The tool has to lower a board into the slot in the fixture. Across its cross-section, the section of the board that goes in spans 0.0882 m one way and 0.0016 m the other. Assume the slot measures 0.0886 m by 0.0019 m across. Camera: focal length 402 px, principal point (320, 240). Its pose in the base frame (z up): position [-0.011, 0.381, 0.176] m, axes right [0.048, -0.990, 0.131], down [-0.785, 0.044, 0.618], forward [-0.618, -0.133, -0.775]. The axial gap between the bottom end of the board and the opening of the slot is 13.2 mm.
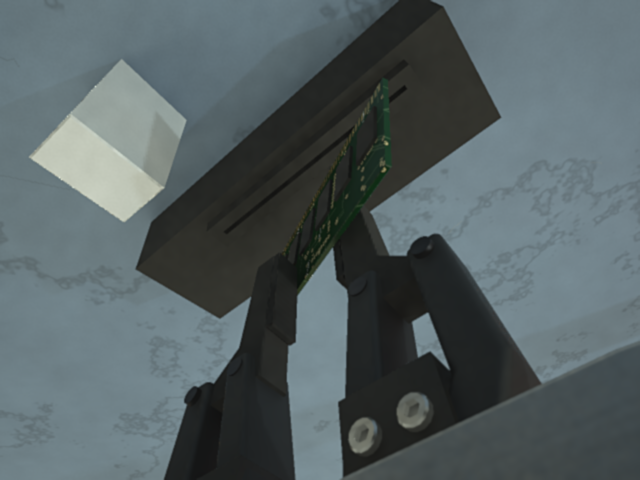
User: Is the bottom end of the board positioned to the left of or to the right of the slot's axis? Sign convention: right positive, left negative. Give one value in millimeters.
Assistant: 3.6
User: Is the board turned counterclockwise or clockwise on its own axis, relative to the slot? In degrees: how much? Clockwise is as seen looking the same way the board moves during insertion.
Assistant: counterclockwise, 28°
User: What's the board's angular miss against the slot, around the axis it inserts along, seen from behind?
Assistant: 28 degrees counterclockwise
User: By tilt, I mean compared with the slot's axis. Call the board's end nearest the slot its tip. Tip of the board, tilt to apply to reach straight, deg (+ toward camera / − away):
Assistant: -8°
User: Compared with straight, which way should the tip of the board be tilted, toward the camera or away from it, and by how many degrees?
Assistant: Away from the camera, 8°
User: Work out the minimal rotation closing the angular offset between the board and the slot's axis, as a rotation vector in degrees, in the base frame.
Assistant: [12, 11, 0]
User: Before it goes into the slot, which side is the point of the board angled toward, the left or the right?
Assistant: It's angled toward the right.
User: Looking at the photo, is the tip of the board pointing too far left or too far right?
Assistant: It's pointing too far right.
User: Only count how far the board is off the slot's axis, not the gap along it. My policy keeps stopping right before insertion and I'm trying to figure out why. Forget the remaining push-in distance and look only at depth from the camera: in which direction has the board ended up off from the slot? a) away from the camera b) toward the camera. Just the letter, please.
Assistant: a
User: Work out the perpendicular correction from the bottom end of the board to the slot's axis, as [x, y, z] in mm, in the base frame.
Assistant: [0.9, 3.9, 0.0]
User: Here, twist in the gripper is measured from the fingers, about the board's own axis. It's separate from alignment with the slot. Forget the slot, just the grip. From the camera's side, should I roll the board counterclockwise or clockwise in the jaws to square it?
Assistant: clockwise
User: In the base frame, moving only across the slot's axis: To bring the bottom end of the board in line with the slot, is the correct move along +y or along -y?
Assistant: +y
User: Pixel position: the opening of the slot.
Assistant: (307, 166)
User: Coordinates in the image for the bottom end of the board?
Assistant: (322, 186)
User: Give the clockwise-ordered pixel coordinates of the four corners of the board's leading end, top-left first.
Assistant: (378, 83), (383, 86), (285, 253), (282, 252)
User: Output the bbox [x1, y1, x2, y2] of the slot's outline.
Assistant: [226, 88, 403, 232]
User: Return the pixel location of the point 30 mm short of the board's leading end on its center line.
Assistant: (313, 253)
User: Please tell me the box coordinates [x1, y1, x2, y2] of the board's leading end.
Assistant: [282, 83, 383, 253]
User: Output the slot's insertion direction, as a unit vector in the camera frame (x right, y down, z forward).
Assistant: [-0.13, -0.62, 0.78]
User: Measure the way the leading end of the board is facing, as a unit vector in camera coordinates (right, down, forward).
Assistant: [0.09, -0.76, 0.65]
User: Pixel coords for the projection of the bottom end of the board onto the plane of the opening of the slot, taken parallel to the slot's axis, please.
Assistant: (317, 168)
